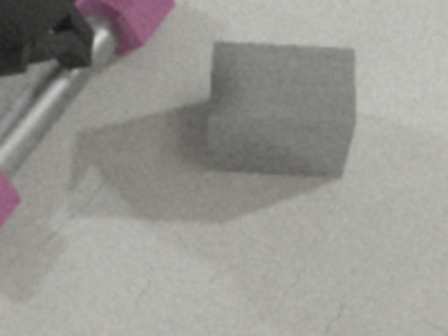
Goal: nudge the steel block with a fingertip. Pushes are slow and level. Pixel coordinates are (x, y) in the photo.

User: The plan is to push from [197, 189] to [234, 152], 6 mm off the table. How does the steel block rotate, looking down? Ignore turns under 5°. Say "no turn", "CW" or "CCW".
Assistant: CW
